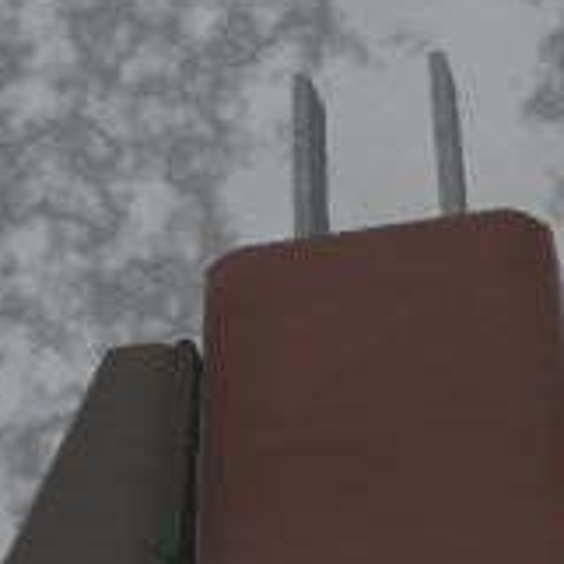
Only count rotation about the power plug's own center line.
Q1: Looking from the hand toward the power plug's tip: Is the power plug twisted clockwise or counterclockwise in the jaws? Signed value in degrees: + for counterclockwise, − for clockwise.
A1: 12
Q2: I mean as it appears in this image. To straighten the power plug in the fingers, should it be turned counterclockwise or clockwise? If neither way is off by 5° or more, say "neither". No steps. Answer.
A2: clockwise
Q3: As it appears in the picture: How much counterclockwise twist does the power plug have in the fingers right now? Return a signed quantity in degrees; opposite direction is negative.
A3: 12
